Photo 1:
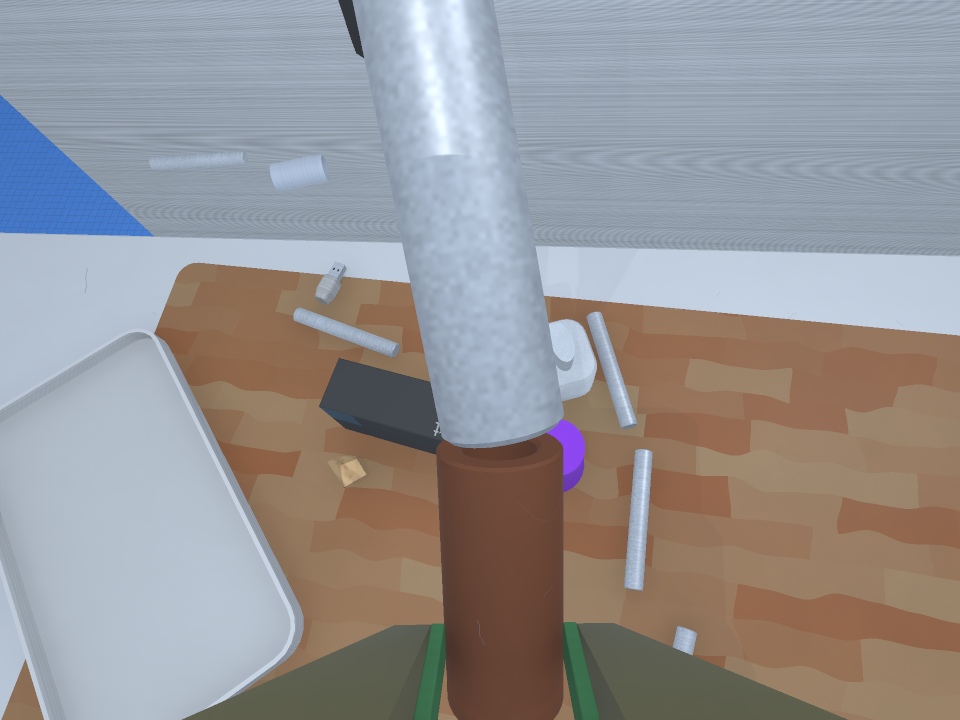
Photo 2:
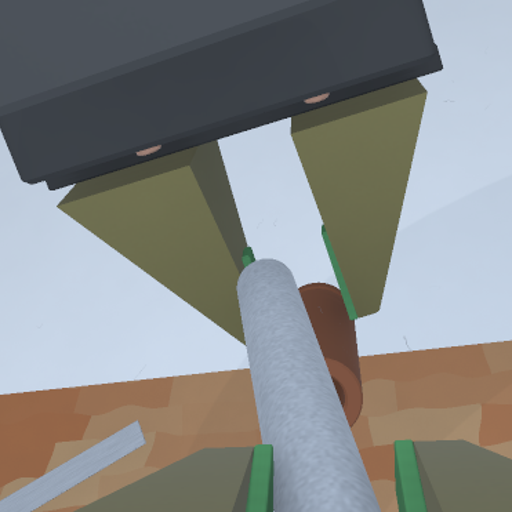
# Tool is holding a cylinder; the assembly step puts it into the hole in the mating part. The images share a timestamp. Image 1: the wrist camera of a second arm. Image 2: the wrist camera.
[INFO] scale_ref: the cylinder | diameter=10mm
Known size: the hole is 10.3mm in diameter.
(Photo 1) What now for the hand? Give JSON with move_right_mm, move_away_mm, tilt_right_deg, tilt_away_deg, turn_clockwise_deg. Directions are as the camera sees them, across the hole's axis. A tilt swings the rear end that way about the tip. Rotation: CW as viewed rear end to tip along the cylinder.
{"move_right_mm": -0.5, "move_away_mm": 29.3, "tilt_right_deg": 9, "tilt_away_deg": -3, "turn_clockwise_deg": 0}
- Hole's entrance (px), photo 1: (499, 444)
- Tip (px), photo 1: (503, 428)
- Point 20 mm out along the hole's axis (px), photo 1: (495, 297)
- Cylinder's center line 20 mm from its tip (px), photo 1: (456, 176)
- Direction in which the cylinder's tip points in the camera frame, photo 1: [0.19, 0.97, 0.14]
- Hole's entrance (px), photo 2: (318, 400)
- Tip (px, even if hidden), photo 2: (265, 285)
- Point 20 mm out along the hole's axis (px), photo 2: (318, 463)
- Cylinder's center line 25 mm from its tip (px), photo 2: (283, 351)
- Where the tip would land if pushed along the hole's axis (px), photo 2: (269, 261)
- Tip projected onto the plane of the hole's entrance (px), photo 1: (506, 563)
